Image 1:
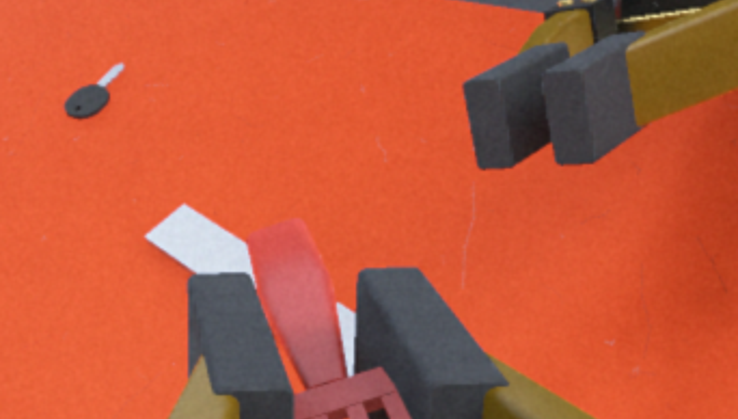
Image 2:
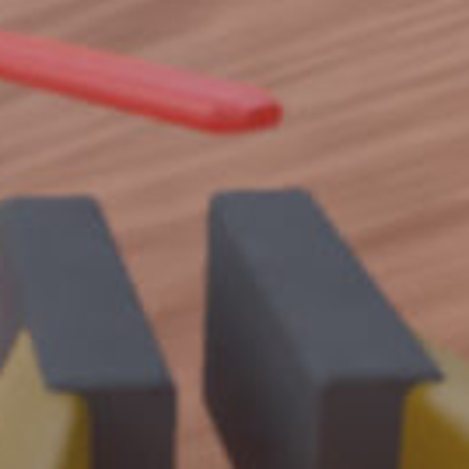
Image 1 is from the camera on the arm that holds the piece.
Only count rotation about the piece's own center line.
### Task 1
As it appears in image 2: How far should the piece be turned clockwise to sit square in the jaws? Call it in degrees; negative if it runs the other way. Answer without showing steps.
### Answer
-19

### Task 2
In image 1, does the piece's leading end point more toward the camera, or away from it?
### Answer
away

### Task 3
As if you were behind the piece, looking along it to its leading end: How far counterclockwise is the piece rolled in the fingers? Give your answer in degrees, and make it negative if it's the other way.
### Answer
19

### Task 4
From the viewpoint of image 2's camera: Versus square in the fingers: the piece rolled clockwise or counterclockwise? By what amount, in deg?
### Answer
19° clockwise
